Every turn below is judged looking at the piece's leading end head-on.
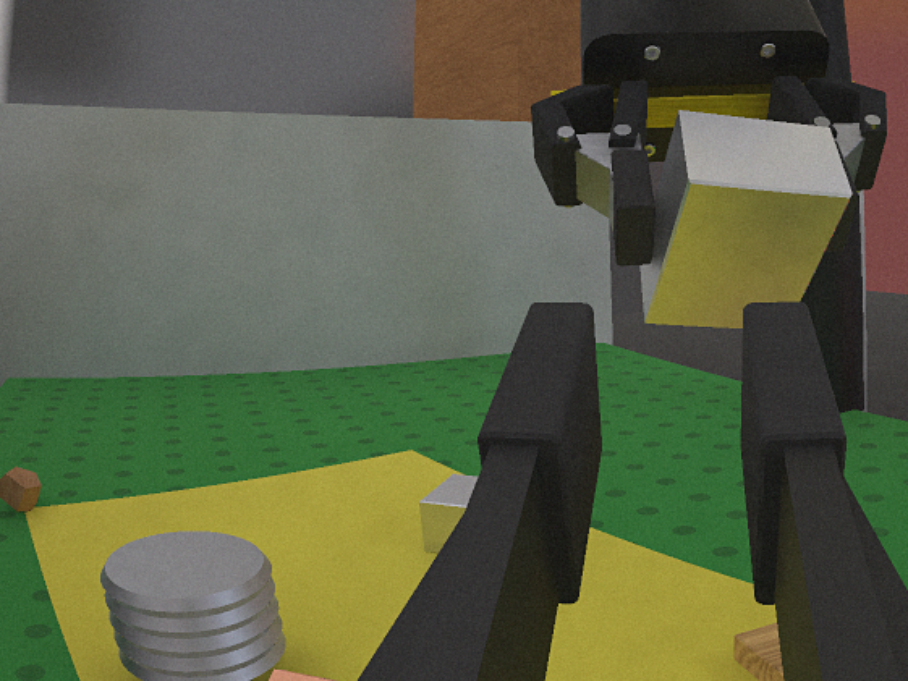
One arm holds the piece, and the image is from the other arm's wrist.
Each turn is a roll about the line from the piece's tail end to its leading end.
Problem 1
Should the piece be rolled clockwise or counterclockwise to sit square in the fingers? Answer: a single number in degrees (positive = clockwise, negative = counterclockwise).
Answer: -9

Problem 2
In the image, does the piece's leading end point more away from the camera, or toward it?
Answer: Toward

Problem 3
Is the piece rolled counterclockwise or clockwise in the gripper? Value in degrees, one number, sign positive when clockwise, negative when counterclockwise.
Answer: 9
